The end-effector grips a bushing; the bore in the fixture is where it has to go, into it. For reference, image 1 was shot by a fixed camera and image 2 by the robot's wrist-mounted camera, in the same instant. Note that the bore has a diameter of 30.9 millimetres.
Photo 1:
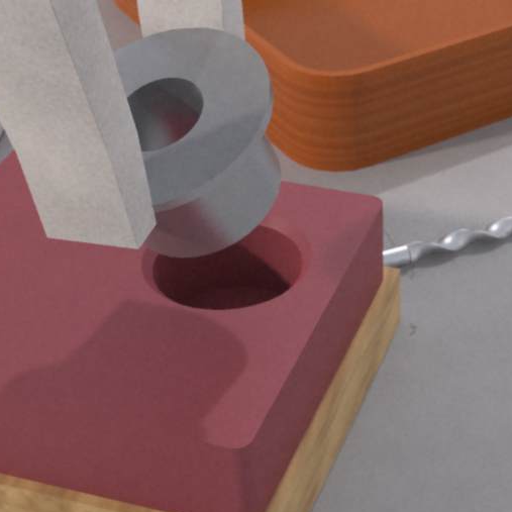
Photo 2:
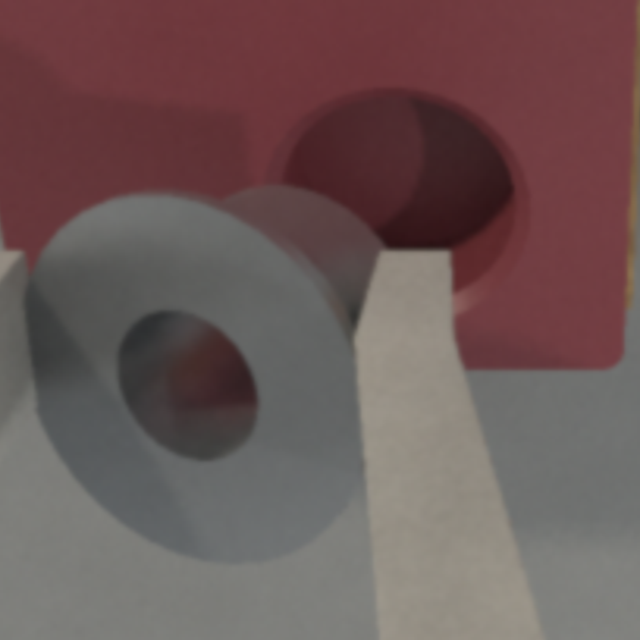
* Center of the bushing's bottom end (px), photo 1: [204, 191]
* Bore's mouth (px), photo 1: [227, 257]
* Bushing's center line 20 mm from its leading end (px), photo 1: [162, 121]
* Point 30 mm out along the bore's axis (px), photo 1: [214, 129]
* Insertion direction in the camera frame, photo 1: [0.01, 0.79, 0.62]
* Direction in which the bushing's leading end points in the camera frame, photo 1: [0.26, 0.54, 0.80]
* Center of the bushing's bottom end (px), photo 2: [295, 310]
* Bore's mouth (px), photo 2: [397, 211]
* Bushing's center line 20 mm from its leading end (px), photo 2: [198, 378]
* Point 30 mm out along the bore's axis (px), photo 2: [373, 335]
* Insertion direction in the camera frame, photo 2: [-0.03, -0.48, 0.88]
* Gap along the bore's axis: 23 mm
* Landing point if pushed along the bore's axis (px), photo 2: [321, 220]
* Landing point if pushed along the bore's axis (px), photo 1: [214, 286]
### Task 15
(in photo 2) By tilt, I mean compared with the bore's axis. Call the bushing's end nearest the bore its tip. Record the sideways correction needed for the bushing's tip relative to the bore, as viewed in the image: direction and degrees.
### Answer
Left, 23°
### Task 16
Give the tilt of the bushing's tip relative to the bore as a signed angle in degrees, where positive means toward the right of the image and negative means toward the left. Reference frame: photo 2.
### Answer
+23°
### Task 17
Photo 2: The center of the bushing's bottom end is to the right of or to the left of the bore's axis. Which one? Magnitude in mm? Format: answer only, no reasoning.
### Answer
Left, 9 mm
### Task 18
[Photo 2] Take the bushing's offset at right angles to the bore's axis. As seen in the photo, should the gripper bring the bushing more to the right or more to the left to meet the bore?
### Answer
It should bring it more to the right.
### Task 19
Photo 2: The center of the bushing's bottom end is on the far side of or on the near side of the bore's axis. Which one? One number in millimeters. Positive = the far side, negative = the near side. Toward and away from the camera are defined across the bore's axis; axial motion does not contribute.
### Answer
4
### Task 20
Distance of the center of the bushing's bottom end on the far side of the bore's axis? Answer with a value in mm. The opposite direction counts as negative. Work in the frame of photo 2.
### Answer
4
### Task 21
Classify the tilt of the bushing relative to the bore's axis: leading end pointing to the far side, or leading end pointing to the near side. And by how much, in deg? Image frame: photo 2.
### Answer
Far side, 3°
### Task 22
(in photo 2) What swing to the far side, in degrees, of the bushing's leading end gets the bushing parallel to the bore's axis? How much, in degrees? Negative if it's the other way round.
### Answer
-3
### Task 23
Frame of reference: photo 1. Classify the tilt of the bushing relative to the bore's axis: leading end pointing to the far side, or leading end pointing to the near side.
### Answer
Far side
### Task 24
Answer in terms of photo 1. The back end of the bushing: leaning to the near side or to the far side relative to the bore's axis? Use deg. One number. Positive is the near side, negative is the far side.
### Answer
15
